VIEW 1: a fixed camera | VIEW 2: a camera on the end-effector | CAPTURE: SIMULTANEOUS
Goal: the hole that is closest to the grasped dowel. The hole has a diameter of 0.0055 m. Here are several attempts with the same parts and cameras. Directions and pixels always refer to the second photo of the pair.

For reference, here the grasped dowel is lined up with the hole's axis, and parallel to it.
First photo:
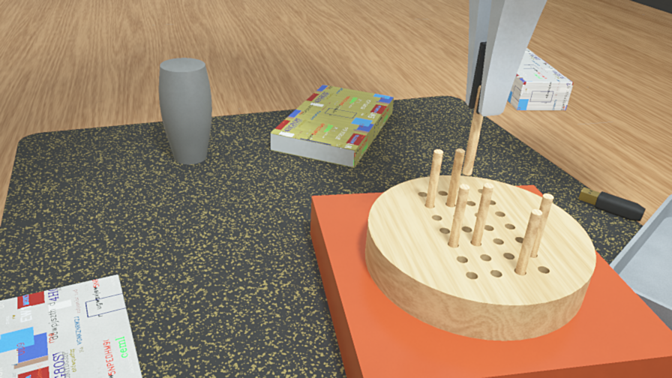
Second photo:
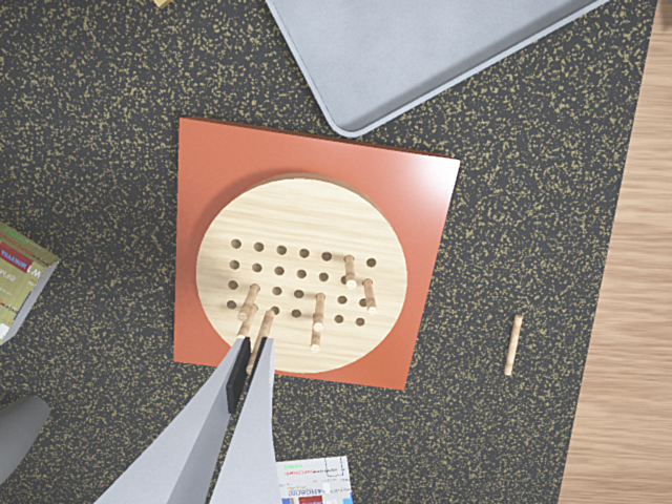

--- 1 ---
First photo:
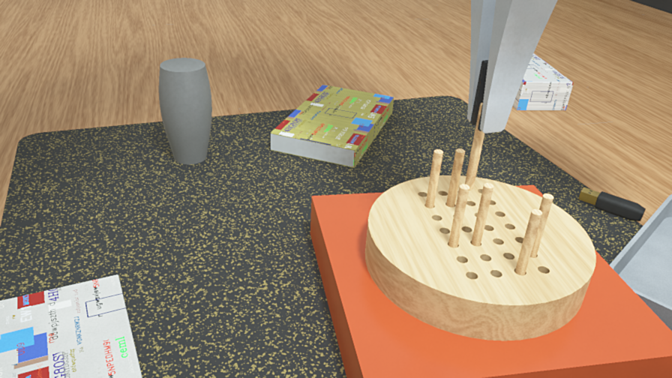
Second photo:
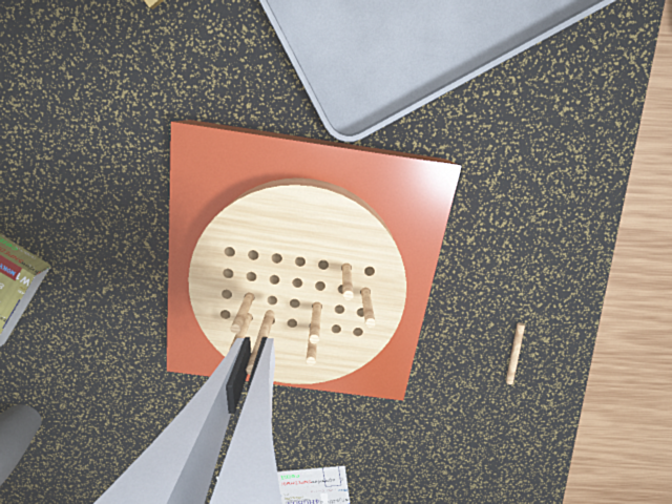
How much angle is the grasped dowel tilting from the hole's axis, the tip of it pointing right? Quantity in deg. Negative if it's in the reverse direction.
0
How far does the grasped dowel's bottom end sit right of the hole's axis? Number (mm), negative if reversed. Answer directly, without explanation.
1.0
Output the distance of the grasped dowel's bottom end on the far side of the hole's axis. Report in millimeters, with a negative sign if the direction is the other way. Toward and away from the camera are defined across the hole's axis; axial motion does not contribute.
-2.0
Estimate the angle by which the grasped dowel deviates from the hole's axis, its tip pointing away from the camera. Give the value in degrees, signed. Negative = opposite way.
0

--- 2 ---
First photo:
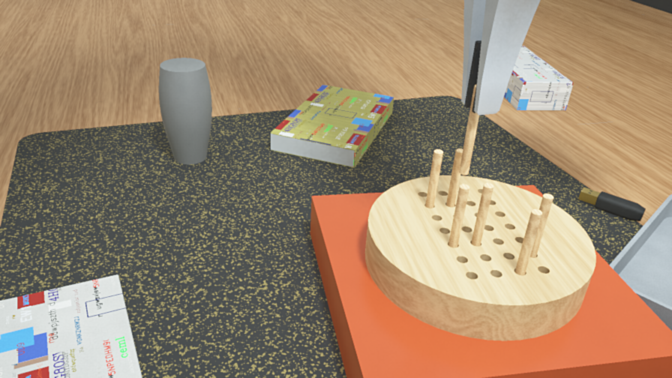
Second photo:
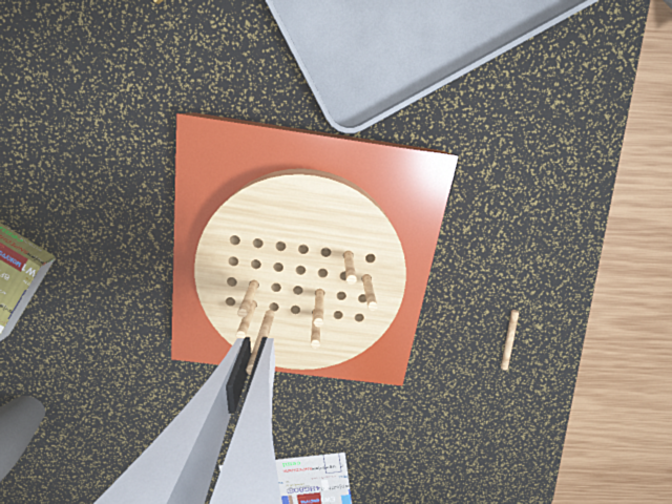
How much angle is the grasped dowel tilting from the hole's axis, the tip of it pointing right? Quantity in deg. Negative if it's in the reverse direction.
1
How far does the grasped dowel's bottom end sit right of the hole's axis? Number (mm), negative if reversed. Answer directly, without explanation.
0.5
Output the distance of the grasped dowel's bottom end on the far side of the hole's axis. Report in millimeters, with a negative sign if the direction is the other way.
1.8
